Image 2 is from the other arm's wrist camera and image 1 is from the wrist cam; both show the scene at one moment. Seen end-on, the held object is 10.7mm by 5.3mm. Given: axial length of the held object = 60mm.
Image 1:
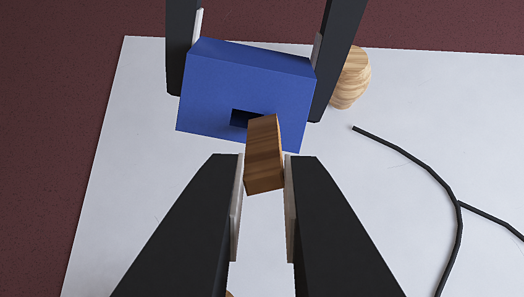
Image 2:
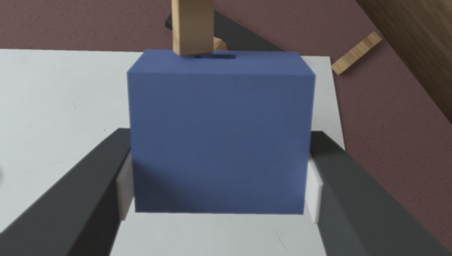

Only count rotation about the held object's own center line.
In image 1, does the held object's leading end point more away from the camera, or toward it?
away
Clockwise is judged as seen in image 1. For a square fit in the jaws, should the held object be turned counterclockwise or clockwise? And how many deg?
clockwise, 15°
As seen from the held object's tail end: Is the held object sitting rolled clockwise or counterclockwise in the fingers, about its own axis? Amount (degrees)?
counterclockwise, 15°
